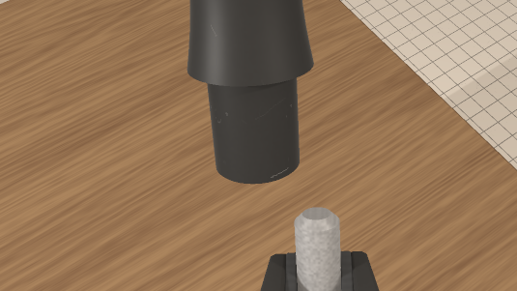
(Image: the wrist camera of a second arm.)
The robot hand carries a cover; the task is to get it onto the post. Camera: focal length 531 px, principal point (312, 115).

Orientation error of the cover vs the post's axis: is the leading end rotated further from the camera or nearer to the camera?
Further
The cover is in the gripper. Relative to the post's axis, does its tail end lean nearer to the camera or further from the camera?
Nearer
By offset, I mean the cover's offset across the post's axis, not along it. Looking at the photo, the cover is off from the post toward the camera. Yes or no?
Yes
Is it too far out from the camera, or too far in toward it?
Too far in toward the camera, 6.6 mm.
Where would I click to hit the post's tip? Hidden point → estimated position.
(316, 213)
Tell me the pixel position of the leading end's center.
(258, 163)
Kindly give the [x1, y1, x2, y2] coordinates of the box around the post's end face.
[302, 207, 330, 219]
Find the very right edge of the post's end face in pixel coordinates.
(331, 212)
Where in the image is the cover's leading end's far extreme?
(259, 145)
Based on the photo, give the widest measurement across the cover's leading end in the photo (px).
84
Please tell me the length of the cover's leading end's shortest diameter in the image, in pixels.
39
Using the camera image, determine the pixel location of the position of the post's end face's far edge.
(315, 207)
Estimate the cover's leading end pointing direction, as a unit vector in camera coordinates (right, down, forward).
[0.02, 0.92, 0.40]
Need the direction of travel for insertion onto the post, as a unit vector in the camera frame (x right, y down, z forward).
[0.04, 0.96, 0.26]
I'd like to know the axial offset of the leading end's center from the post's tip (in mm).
13.6
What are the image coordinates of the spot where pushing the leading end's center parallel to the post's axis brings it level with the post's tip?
(262, 232)
